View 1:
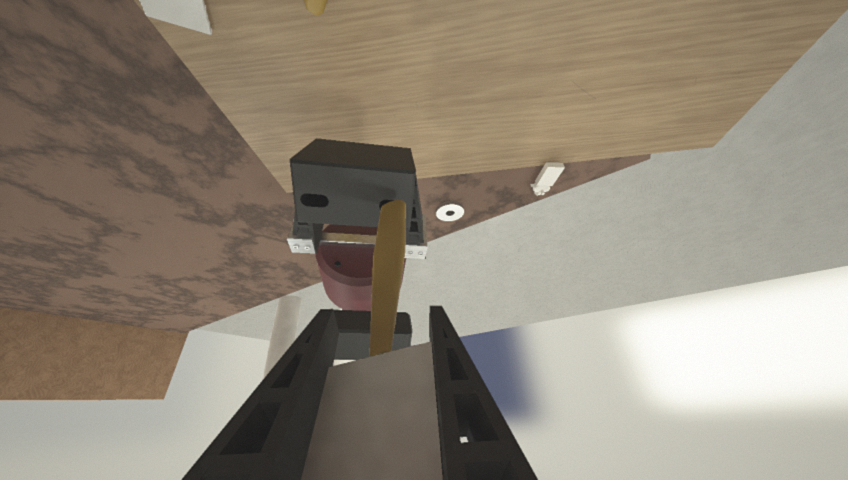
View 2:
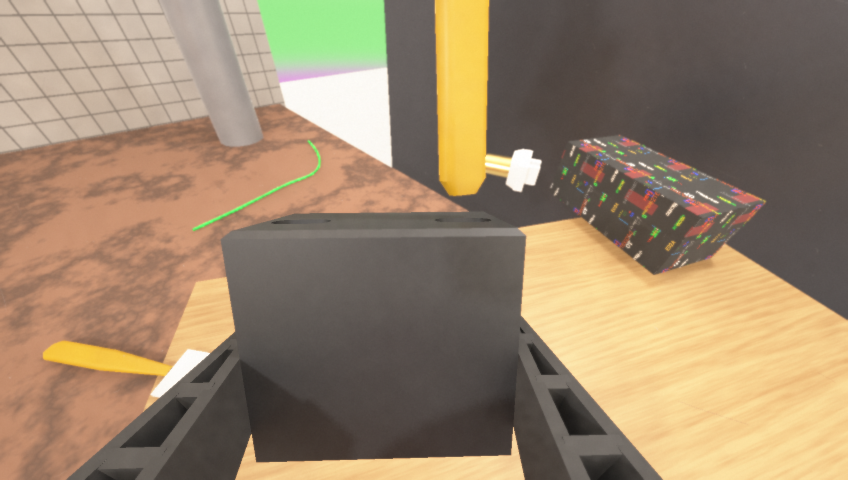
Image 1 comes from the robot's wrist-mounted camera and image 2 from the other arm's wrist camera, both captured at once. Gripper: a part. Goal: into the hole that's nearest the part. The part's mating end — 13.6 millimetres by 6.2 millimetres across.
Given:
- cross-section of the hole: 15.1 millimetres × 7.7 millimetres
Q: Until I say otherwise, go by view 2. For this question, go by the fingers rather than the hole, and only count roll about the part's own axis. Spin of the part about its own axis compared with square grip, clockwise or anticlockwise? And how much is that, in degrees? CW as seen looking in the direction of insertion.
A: 18.8° anticlockwise

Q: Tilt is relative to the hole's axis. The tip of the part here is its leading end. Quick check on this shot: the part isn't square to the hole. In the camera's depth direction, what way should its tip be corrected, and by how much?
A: Toward the camera, 4.7°

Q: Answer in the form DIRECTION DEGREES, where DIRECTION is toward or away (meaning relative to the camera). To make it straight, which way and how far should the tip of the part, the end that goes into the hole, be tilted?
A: toward 4.7

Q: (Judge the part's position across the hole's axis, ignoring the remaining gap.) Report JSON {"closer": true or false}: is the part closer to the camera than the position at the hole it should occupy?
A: {"closer": false}

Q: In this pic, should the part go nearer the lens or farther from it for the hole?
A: Nearer

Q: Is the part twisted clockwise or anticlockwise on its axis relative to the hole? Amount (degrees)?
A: 25.5° anticlockwise

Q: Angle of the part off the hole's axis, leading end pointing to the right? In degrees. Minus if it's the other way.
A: 1.3
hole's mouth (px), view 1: [392, 206]
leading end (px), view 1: [393, 204]
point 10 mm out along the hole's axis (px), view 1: [392, 213]
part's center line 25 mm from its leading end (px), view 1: [391, 228]
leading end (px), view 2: [462, 194]
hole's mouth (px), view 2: [462, 219]
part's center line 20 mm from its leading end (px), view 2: [462, 115]
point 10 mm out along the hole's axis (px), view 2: [463, 181]
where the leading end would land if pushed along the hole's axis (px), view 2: [462, 217]
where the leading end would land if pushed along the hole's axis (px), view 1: [393, 199]

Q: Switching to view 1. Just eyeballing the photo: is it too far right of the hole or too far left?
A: It's too far right.

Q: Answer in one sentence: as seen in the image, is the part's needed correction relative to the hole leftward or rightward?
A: Its needed correction is leftward.
